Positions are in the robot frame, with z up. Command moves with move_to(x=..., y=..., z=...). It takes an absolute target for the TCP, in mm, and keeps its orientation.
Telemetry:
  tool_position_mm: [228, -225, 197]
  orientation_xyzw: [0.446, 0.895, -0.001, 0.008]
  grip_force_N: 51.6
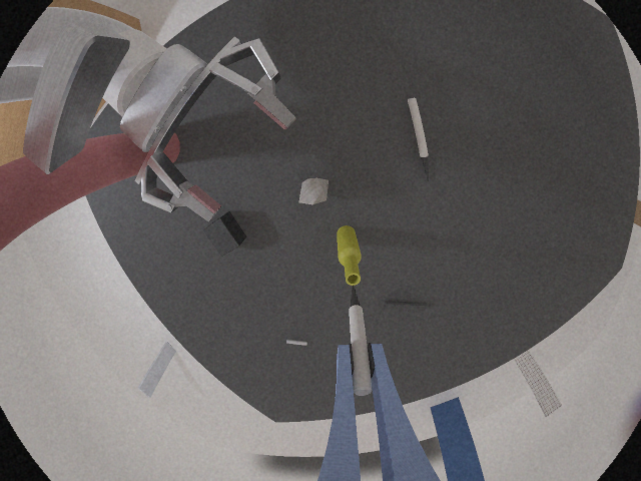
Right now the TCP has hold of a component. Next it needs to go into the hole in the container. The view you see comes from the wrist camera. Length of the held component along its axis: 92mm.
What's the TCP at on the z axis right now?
197

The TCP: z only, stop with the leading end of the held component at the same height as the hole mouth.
move_to(x=228, y=-225, z=194)

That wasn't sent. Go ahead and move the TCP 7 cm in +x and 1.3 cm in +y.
move_to(x=298, y=-212, z=197)
